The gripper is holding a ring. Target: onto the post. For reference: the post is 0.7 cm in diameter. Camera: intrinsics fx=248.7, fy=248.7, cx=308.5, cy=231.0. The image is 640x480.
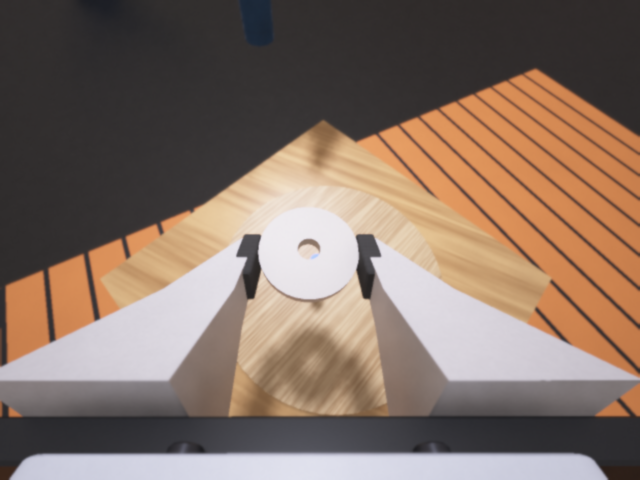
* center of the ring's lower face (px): (308, 254)
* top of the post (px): (317, 260)
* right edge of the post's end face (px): (324, 261)
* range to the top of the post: 12.6 cm
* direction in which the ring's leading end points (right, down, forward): [-0.05, 0.48, 0.88]
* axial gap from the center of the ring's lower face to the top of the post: 36 mm
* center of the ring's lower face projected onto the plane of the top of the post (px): (306, 281)
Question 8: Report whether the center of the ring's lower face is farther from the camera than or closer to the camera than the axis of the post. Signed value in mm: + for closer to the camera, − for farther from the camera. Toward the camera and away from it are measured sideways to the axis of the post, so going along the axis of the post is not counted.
11
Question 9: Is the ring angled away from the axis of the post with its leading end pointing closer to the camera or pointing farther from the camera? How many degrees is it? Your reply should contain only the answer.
2° closer
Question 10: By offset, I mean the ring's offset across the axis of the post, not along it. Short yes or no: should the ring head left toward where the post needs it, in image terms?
No
